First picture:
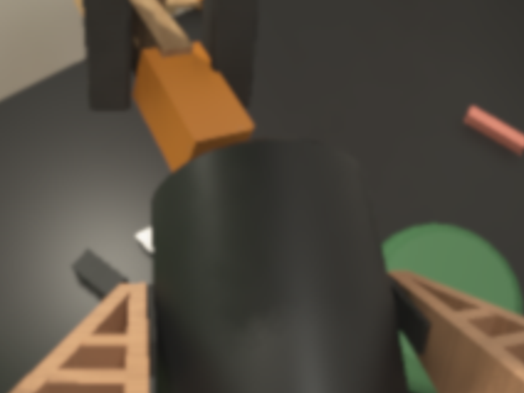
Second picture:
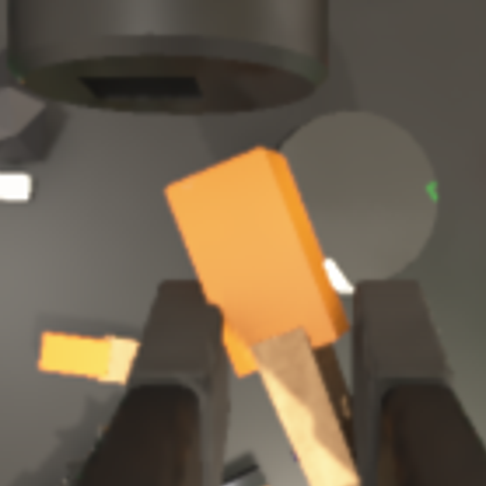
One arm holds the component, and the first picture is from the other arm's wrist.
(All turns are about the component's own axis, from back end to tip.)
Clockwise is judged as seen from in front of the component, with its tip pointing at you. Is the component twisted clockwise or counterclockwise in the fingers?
clockwise
